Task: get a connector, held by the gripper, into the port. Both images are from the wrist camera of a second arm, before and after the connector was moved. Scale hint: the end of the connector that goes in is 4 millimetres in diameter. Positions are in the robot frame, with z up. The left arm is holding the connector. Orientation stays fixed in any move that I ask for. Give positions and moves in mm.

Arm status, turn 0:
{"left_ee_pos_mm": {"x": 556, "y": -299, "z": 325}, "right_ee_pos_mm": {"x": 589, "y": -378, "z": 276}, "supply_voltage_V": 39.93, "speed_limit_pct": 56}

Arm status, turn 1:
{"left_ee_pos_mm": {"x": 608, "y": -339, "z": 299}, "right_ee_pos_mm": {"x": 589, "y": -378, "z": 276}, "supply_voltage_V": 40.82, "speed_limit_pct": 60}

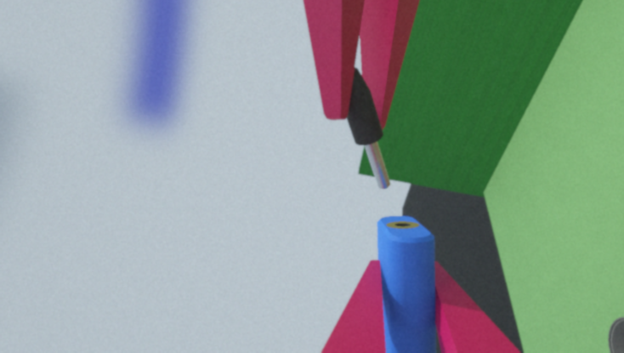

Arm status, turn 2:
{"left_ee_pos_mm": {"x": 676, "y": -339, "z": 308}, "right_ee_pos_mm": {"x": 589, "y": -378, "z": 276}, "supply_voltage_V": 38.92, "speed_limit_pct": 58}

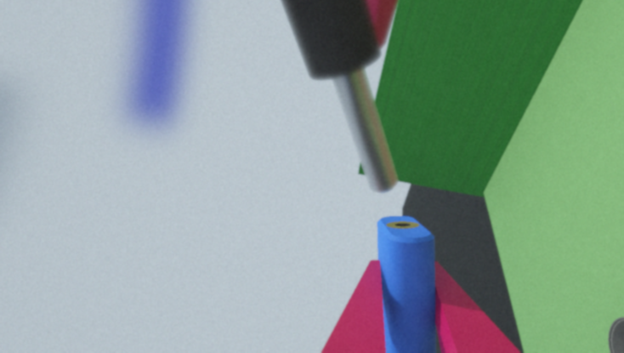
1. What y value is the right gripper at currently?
-378
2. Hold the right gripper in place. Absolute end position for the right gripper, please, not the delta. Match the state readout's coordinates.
{"x": 589, "y": -378, "z": 276}
